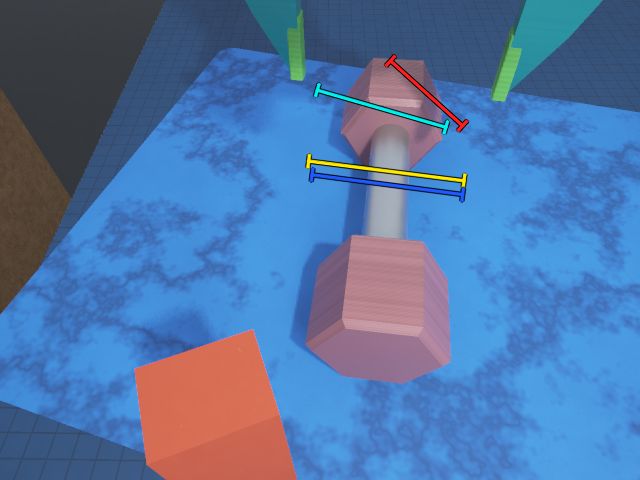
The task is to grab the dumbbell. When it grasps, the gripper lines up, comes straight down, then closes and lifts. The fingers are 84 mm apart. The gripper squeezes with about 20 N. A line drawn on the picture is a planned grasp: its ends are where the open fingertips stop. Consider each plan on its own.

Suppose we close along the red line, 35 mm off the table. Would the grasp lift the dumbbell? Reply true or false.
false

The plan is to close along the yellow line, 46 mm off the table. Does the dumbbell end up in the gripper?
No.

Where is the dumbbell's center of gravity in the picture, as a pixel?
(387, 196)
